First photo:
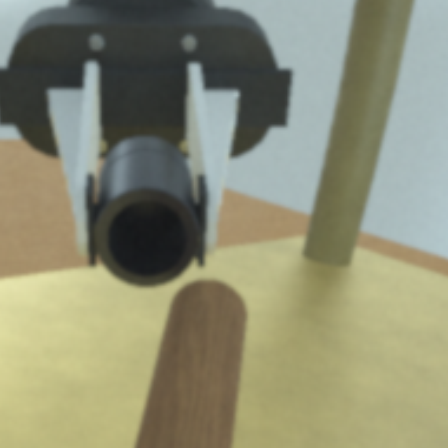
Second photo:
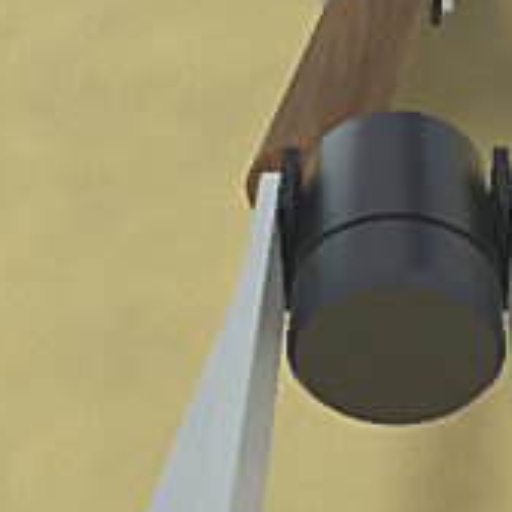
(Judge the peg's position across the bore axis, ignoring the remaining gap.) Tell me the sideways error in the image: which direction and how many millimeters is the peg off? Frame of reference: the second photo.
Left, 15.5 mm

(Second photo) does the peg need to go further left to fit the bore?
no

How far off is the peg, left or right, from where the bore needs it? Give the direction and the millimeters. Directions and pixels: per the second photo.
15.5 mm left

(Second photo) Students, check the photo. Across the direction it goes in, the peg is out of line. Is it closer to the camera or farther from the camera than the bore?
Farther

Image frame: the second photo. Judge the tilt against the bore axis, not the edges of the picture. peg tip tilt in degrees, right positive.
-9
